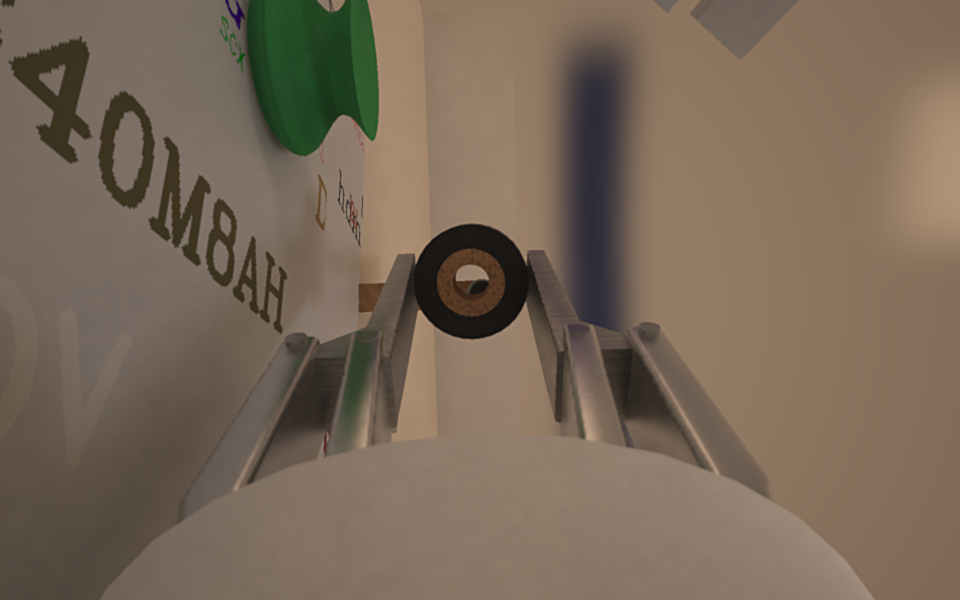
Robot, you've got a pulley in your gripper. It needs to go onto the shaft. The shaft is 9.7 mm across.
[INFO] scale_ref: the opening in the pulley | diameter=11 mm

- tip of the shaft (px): (483, 294)
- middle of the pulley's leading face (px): (472, 277)
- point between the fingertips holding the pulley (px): (471, 279)
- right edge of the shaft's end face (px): (495, 294)
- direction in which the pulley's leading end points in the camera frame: [0.03, -0.16, 0.99]
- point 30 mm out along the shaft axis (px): (485, 294)
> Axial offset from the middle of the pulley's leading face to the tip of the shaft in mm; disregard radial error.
Hard to tell from nearly end-on: about 3 to 24 mm. A side view would settle it.
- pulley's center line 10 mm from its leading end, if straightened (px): (472, 276)
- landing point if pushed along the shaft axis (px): (472, 278)
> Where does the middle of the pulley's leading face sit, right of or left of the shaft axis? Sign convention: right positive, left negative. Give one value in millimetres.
-3.7
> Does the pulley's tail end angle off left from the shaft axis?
yes
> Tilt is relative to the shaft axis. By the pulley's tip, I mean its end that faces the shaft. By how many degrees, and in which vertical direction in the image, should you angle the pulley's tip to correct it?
9° down
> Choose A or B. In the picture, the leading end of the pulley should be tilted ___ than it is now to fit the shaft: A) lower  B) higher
A
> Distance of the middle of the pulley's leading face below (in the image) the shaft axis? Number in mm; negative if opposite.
-5.4
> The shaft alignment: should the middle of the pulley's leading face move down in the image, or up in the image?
down
